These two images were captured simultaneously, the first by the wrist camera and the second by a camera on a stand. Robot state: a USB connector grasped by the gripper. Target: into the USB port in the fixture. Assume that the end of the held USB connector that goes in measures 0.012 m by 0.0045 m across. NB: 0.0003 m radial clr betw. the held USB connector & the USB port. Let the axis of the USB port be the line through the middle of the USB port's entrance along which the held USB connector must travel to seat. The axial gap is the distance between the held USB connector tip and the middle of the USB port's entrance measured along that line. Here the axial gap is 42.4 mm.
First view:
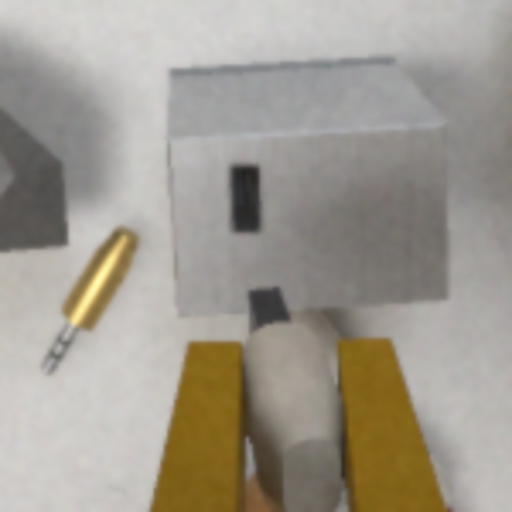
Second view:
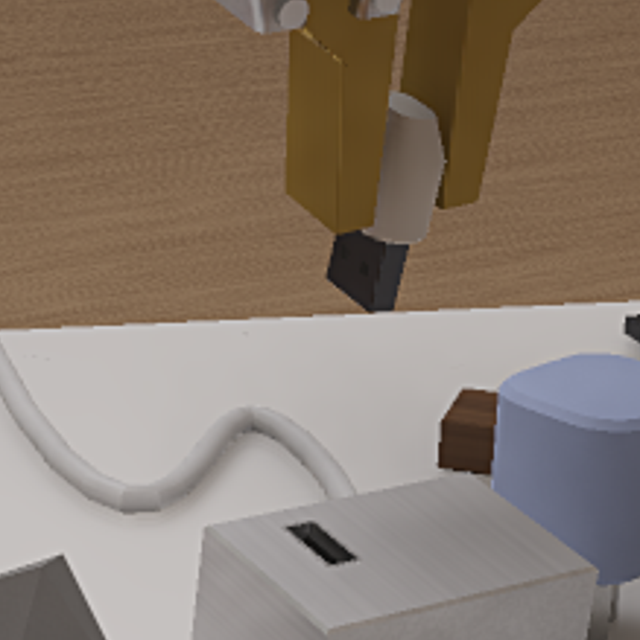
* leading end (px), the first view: (265,326)
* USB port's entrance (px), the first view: (245,198)
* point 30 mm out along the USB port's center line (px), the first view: (258,276)
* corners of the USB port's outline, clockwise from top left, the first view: (230,166), (258,164), (261,230), (233,232)
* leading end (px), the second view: (358,295)
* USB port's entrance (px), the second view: (321,543)
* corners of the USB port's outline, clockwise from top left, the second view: (285,527), (313,521), (358,559), (330,565)
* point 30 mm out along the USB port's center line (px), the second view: (344,367)
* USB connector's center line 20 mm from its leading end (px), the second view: (389,170)
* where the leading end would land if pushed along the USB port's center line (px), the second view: (325,547)
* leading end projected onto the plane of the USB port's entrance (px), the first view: (245,204)

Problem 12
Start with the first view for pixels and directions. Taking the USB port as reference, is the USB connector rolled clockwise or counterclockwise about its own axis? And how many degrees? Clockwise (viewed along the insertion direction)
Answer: 0°

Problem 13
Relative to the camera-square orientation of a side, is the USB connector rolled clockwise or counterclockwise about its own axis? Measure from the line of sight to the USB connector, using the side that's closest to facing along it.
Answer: clockwise

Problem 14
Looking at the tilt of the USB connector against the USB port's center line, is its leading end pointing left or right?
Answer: left

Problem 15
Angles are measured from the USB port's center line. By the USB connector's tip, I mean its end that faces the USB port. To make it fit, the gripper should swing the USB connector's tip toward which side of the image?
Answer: Right

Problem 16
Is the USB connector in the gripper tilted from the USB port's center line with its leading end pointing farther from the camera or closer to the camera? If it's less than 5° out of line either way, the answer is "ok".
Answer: ok
